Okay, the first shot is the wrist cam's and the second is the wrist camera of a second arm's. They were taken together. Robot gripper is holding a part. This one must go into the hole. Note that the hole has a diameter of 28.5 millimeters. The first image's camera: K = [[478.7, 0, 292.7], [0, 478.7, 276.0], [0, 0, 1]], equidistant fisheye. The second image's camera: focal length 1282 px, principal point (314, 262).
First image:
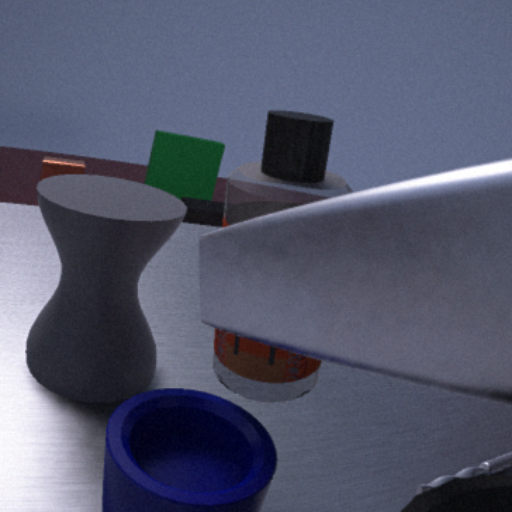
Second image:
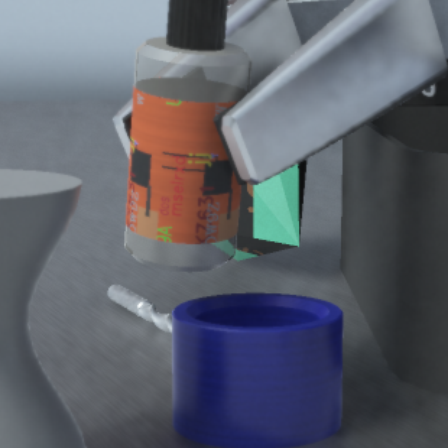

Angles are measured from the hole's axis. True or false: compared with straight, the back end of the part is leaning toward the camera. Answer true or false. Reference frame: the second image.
true
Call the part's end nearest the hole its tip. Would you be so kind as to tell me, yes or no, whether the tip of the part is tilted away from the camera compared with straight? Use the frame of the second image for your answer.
Yes
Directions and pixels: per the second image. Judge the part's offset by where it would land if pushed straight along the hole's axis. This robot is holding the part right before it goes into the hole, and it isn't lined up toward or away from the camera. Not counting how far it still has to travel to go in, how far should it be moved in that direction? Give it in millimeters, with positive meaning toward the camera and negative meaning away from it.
+14 mm
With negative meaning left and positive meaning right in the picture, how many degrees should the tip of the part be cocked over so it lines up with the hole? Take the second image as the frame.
5°
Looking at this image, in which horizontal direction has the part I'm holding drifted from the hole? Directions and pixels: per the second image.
To the left.
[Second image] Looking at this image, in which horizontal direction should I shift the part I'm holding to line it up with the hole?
To the right.
